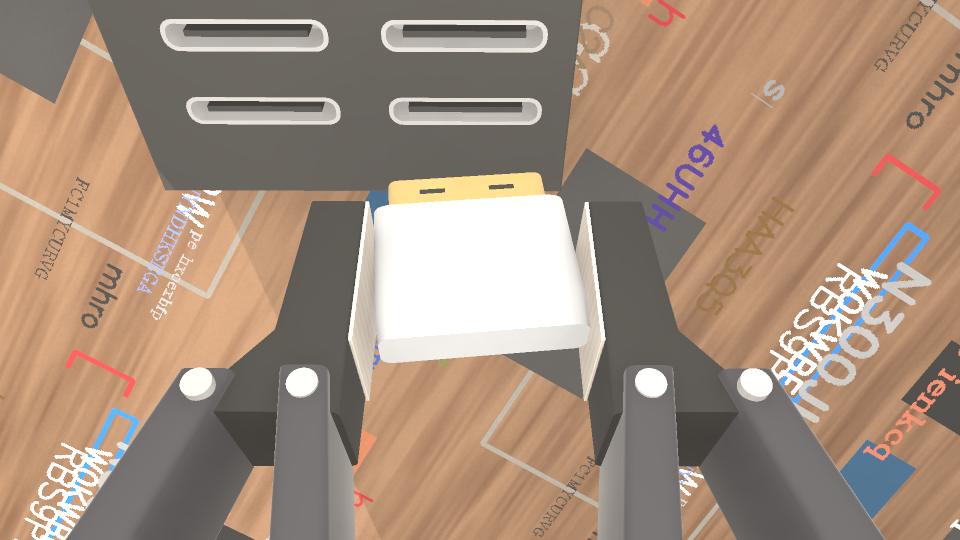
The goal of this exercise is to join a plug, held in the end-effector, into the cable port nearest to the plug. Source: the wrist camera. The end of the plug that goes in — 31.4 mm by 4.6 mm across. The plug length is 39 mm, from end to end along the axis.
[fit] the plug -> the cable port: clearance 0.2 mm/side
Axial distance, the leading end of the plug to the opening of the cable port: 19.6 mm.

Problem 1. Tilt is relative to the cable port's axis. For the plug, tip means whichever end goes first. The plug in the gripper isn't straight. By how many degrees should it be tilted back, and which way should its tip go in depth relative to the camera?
5°, tip away from the camera

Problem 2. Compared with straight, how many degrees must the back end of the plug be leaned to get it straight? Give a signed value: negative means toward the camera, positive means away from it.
-5°

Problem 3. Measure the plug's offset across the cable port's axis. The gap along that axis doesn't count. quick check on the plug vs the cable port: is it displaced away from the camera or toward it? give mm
away from the camera, 5 mm

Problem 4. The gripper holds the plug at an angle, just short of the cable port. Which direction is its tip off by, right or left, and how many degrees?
Left, 6 degrees

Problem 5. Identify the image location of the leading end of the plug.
(465, 183)

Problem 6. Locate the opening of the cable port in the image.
(465, 111)

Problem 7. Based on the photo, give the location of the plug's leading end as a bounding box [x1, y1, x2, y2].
[388, 171, 540, 195]

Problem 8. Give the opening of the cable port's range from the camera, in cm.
15.6 cm

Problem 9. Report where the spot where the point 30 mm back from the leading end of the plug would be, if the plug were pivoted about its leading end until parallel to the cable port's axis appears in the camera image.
(463, 291)

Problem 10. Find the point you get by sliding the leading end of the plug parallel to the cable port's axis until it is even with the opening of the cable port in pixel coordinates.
(466, 129)
